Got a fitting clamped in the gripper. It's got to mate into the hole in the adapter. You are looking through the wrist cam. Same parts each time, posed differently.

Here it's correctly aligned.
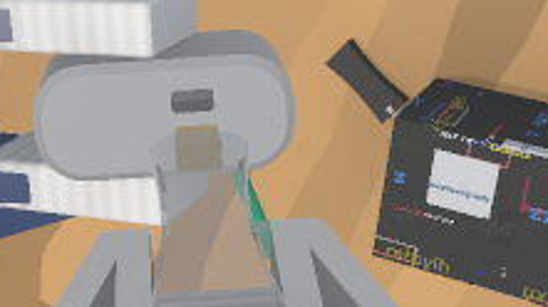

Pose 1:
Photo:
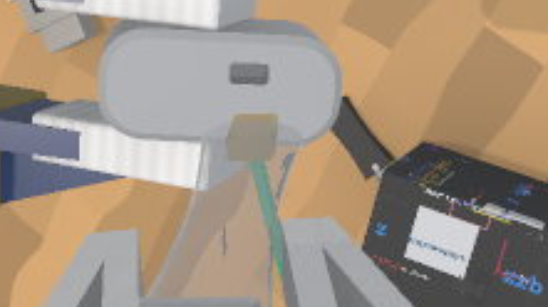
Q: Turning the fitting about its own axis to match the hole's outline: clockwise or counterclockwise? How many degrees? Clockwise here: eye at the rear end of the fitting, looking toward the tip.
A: clockwise, 7°

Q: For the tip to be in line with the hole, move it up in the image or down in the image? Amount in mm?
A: up, 0.6 mm

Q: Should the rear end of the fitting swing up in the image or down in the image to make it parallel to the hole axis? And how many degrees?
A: up, 6°

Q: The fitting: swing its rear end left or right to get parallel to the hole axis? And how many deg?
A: right, 10°

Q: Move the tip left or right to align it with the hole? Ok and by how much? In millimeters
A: right, 1.4 mm

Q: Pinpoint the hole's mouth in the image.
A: [249, 73]

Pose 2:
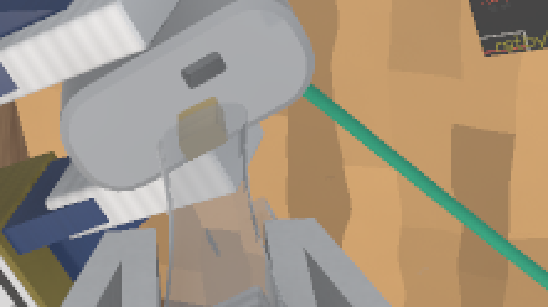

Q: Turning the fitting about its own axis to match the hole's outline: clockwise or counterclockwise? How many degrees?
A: counterclockwise, 1°

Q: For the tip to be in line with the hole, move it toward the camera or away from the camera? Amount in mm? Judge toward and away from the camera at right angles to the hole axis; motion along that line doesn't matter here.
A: toward, 0.5 mm

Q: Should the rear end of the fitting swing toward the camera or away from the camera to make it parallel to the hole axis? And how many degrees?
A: away, 1°

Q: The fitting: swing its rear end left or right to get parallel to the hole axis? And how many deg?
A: right, 3°

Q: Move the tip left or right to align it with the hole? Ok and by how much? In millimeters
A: right, 1.7 mm

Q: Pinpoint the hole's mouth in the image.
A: [203, 70]

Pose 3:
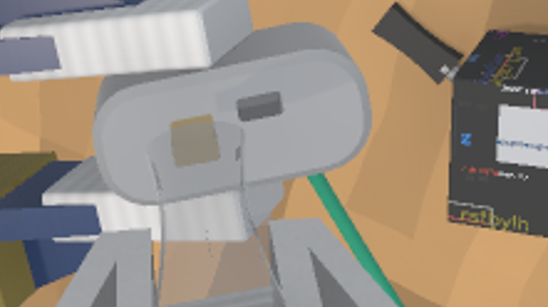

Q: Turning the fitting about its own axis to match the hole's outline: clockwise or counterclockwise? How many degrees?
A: 0°

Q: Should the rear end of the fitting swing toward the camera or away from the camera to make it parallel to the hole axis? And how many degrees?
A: toward, 1°

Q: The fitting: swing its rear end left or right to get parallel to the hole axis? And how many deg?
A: 0°

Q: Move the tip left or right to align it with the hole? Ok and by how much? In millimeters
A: right, 8.3 mm

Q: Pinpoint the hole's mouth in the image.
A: [259, 106]

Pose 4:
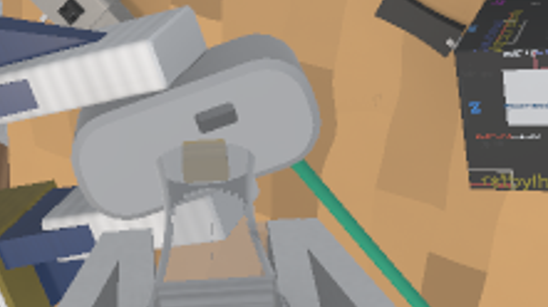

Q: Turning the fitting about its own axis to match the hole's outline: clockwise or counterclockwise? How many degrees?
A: counterclockwise, 16°

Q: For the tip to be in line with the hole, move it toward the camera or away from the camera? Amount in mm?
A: away, 2.3 mm

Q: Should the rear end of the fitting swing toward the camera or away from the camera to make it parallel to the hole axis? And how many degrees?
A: away, 4°

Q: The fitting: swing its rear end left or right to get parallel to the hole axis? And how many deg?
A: right, 1°

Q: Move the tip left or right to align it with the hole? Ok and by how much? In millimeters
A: right, 2.1 mm

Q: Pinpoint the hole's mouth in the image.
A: [216, 117]

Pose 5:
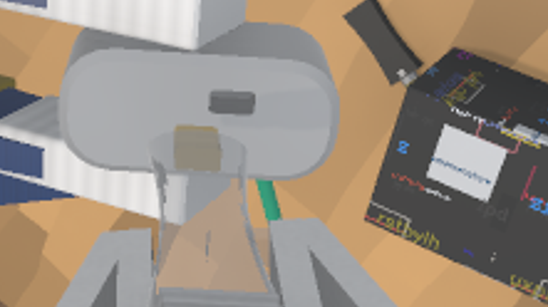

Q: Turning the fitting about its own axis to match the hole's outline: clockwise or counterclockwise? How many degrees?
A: counterclockwise, 1°

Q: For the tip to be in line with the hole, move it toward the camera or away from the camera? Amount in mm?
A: toward, 2.0 mm

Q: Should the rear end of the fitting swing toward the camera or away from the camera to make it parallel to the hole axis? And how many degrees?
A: away, 5°

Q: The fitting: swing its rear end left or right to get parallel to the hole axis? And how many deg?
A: left, 2°

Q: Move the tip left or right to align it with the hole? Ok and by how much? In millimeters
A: right, 4.5 mm

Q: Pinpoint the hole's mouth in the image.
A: [232, 102]

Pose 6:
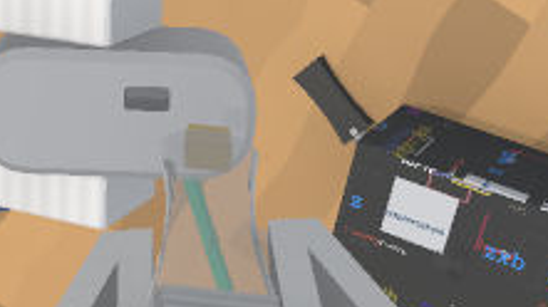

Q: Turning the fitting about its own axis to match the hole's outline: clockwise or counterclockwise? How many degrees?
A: counterclockwise, 4°

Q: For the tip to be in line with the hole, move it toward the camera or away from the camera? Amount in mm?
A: toward, 3.8 mm

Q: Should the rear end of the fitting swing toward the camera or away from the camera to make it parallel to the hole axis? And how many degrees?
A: 0°

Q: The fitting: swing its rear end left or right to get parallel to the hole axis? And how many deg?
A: right, 2°

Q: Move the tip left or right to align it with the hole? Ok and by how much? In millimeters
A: left, 6.9 mm

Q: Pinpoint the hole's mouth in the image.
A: [147, 98]
